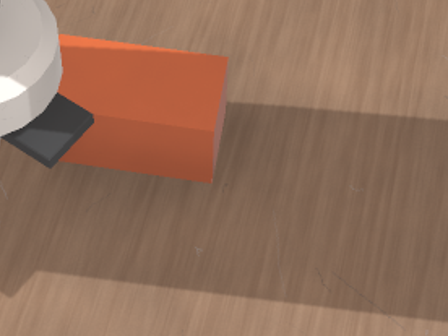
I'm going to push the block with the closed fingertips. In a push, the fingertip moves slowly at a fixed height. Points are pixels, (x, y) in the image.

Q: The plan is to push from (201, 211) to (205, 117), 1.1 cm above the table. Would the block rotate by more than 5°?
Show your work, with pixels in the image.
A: In the image, it goes mostly up.
The center of mass is at (135, 108). Projected to the push's height, it's at (136, 120).
The push's line passes right of the center of mass.
Pushing up, right of the center of mass, turns it counterclockwise.
Answer: Yes
